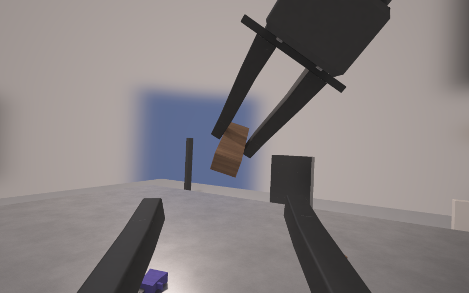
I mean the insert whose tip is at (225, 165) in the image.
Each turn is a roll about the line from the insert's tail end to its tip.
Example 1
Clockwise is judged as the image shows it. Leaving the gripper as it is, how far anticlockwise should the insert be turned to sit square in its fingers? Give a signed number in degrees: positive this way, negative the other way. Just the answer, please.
-15
